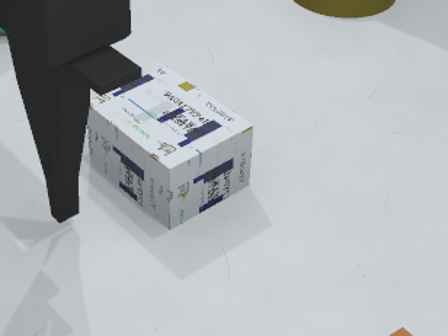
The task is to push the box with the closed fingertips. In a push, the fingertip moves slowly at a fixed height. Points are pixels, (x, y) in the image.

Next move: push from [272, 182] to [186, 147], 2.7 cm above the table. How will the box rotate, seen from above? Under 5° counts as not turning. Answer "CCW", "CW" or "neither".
neither

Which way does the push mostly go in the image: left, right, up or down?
left
